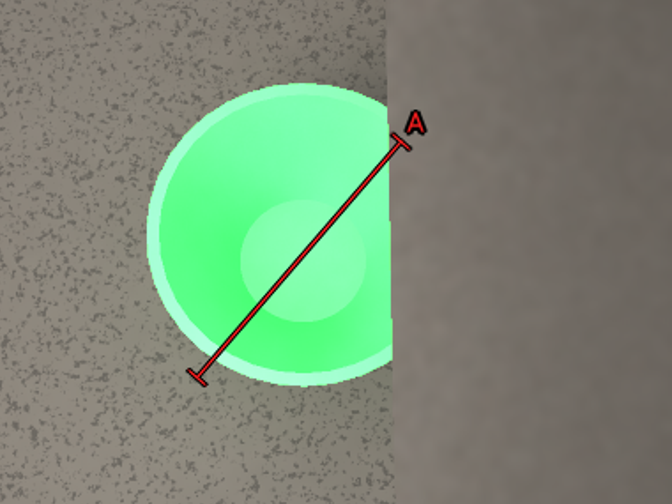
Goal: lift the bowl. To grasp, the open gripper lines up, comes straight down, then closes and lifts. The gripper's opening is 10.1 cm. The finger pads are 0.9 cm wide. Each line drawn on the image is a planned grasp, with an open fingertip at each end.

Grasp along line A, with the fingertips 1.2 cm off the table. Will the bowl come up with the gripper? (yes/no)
yes
